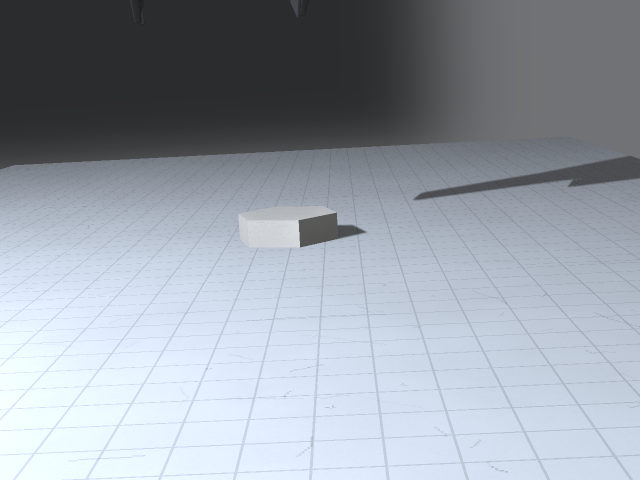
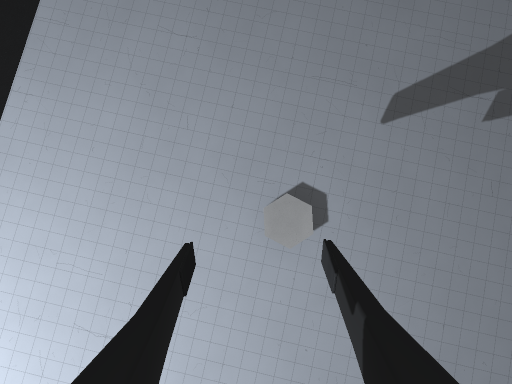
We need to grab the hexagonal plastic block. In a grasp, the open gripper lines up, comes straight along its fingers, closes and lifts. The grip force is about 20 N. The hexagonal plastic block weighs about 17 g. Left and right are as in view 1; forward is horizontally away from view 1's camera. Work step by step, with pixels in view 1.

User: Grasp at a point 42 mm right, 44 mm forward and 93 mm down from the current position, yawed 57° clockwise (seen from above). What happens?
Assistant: Open fingertips: (281, 201) and (377, 209)
Their height above the table: 12 mm
Way in: clear.
The fingers overlap it by 5 mm from their tips.
They only catch its edge, so the first finger pushes it aside.
Answer: A finger catches its edge, and pushes it aside.
